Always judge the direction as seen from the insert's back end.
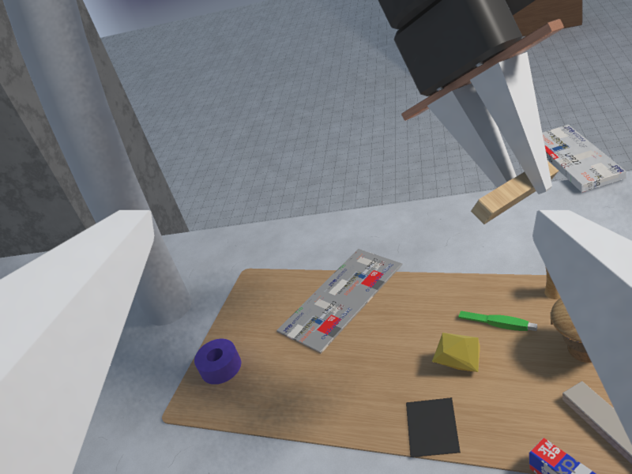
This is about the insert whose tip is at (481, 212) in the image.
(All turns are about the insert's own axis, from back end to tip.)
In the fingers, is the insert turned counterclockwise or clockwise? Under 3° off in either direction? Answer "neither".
Clockwise
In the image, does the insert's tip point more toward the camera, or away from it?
Toward
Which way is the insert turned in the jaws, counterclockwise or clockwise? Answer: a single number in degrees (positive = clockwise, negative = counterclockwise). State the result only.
+26.2
